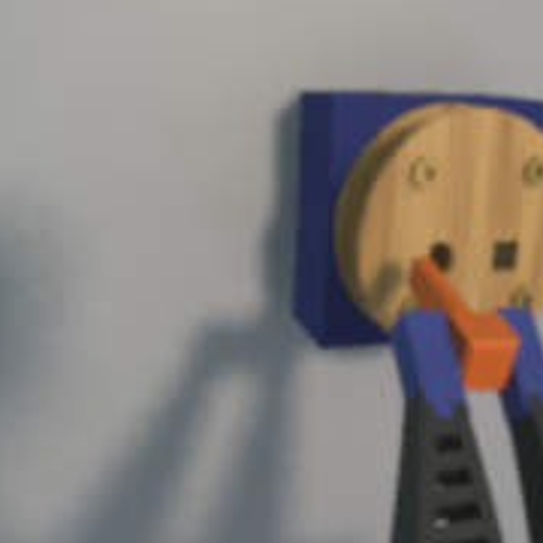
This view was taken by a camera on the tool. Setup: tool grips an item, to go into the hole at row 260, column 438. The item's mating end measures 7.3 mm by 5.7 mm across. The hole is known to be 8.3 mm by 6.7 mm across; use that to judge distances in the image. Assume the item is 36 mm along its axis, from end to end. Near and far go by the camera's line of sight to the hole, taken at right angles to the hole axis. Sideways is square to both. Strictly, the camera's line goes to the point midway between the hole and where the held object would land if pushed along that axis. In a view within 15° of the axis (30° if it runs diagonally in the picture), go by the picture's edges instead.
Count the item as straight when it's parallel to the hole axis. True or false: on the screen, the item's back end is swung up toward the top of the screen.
False

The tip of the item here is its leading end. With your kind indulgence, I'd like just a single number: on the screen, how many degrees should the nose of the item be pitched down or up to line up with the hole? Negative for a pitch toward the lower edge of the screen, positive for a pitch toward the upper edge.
-11°

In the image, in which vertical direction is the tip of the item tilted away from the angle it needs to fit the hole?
Up

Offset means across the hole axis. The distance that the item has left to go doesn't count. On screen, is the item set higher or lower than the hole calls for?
lower

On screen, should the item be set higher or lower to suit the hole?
higher

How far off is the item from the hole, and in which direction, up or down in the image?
4.4 mm down

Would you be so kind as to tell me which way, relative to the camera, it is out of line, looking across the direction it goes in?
Toward the camera

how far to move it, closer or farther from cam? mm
farther, 8.4 mm

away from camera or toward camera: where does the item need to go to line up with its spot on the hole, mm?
away from camera, 8.4 mm
